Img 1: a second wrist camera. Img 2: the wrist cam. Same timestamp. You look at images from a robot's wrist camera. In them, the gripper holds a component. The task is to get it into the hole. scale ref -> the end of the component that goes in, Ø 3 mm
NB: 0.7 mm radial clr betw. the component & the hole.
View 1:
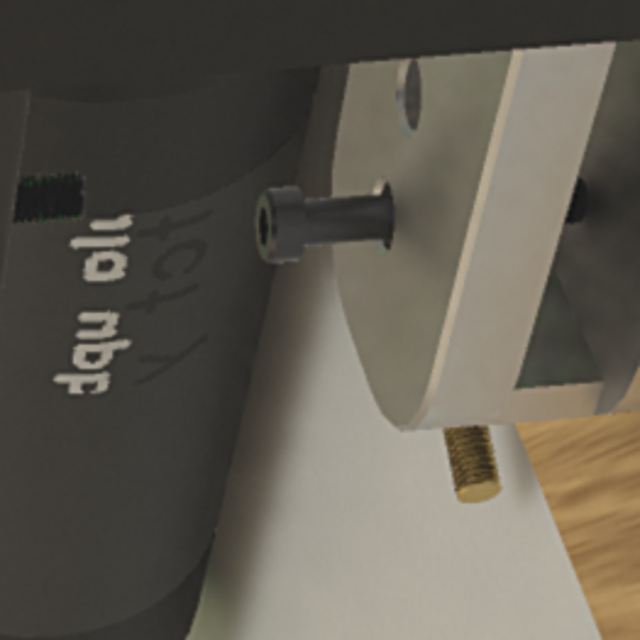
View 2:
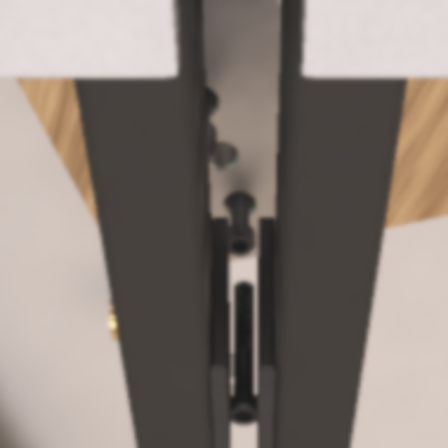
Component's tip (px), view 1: (82, 195)
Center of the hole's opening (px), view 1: (408, 95)
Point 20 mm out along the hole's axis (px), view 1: (86, 121)
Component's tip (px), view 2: (244, 287)
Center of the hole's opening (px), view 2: (221, 156)
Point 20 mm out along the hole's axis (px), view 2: (220, 269)
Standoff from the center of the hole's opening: 20.4 mm
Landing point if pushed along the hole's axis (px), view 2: (244, 173)
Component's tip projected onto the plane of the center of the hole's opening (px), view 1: (406, 168)
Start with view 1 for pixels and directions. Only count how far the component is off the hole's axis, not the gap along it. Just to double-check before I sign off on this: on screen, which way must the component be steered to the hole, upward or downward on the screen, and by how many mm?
Upward, 4.3 mm
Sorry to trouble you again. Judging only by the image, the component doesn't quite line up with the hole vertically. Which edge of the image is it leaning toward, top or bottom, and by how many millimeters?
Bottom, 4.3 mm
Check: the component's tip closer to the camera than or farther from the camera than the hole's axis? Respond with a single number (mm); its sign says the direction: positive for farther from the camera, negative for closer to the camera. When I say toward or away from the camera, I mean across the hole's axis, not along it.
+0.5
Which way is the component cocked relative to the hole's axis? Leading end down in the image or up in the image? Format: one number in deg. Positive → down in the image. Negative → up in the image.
0
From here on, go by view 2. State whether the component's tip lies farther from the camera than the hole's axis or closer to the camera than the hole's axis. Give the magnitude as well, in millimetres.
Farther, 2.9 mm
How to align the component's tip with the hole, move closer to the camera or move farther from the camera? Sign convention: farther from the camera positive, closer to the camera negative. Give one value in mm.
-2.9
